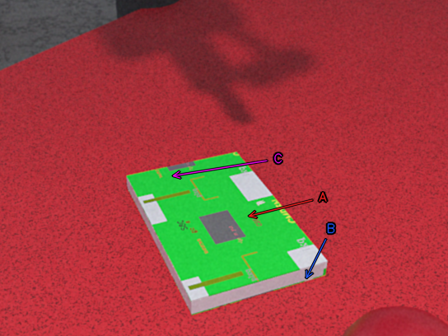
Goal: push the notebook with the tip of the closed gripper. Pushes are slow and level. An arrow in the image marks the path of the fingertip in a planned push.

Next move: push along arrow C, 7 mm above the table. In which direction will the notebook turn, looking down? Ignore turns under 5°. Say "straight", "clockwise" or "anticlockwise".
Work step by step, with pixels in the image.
The push goes from [266, 160] to [173, 175].
In the image, it goes mostly left.
The center of mass is at [217, 221].
The push's line passes above the center of mass.
Pushing left, above the center of mass, turns it counterclockwise.
Answer: anticlockwise
